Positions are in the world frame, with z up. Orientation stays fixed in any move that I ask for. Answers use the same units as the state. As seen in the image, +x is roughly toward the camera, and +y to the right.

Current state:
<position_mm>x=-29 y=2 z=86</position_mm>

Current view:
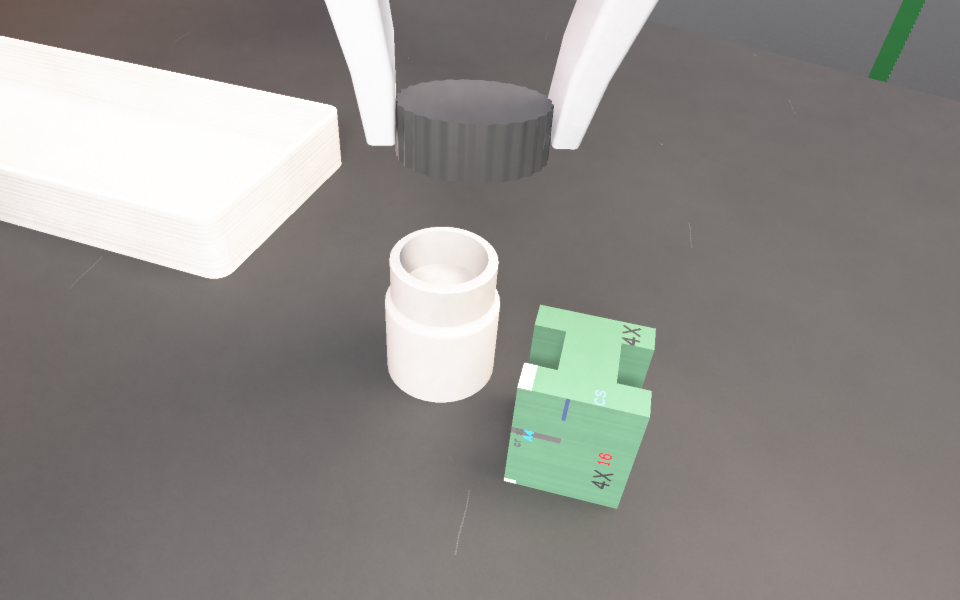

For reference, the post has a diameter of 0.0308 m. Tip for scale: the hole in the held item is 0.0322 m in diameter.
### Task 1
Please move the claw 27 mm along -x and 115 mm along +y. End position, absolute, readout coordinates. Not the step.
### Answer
x=-56 y=117 z=86
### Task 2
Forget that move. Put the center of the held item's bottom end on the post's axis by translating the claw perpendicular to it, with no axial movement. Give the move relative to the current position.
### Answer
x=-1 y=-6 z=0
